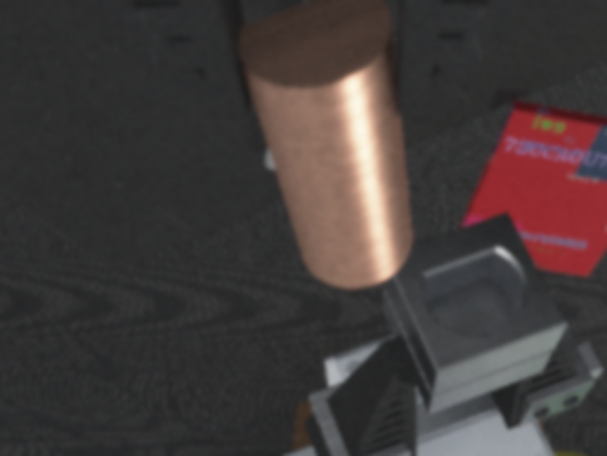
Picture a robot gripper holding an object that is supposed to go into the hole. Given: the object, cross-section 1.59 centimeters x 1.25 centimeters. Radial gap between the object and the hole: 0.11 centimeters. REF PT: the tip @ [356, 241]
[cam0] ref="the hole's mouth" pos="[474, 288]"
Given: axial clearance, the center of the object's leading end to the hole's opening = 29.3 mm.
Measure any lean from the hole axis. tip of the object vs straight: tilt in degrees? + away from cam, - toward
-5°
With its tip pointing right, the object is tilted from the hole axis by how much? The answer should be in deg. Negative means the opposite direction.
7
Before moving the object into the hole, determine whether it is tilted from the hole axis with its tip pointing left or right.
Right
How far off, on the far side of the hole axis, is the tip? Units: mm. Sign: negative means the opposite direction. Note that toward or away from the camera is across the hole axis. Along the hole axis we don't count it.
-10.9
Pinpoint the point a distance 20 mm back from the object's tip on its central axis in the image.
[335, 135]
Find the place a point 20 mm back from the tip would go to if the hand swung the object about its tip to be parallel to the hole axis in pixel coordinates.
[352, 148]
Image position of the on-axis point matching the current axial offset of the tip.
[499, 190]
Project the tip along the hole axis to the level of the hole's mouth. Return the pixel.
[359, 330]
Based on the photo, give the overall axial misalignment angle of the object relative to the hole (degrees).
8
